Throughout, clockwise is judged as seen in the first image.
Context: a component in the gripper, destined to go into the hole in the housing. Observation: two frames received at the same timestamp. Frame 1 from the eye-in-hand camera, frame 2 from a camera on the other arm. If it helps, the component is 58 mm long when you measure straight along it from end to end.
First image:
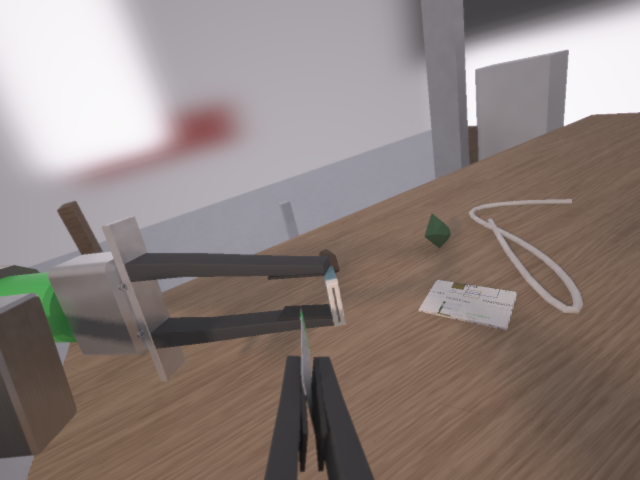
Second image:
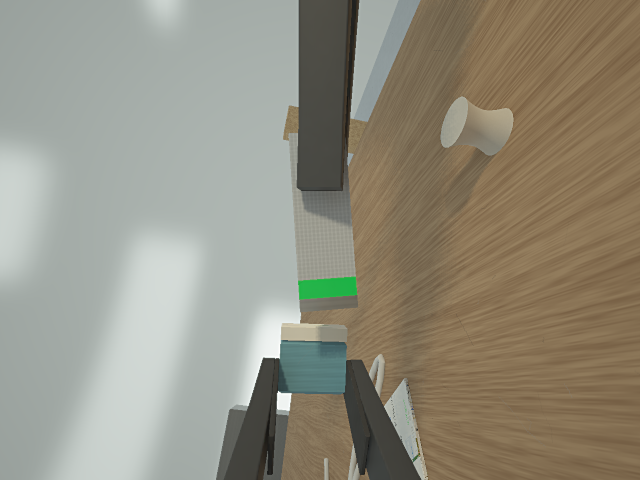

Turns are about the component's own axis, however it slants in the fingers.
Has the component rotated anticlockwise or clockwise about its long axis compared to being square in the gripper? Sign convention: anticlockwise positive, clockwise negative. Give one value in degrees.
15

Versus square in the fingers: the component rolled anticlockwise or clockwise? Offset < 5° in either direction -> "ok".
anticlockwise

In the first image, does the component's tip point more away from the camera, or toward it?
away
